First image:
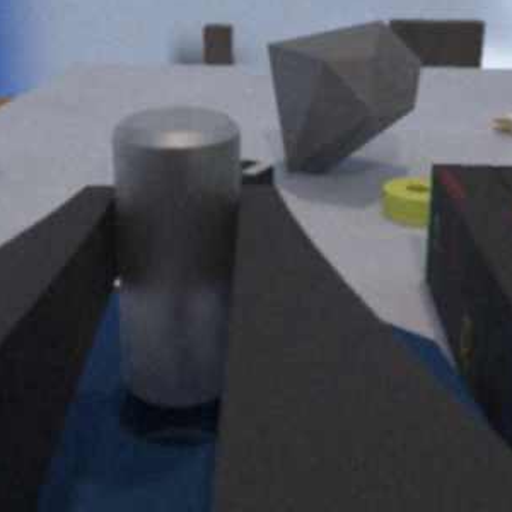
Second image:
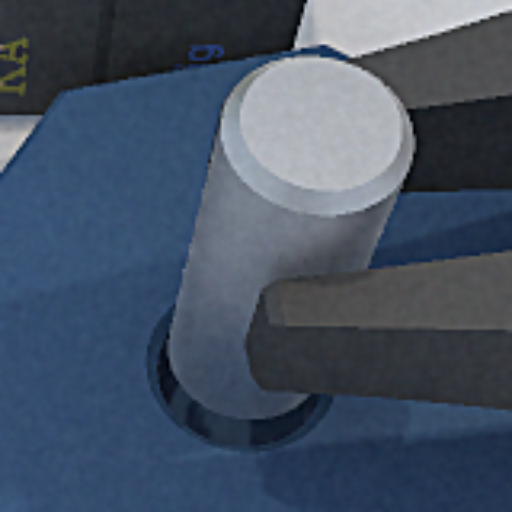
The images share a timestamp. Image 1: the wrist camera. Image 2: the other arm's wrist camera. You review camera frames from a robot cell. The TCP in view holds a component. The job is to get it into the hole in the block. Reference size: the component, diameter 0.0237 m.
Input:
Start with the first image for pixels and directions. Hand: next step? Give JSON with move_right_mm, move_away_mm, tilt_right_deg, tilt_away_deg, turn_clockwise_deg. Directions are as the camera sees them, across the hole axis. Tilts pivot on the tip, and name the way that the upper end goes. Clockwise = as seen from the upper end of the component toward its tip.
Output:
{"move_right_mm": 0.6, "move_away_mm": -0.6, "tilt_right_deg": 0, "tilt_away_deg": 0, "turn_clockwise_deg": 0}
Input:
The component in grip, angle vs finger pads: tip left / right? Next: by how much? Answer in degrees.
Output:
0°
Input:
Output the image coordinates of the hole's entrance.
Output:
x=186, y=393
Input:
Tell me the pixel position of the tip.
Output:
x=182, y=375
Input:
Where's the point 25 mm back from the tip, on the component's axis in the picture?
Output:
x=180, y=261
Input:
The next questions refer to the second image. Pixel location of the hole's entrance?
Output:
x=242, y=366
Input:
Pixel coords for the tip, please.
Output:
x=243, y=357
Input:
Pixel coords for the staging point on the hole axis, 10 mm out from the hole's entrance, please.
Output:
x=253, y=331
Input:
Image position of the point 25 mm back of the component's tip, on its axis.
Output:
x=275, y=261
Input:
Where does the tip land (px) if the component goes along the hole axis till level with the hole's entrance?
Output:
x=239, y=370
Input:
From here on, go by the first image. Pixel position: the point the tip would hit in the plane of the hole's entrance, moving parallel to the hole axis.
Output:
x=183, y=391
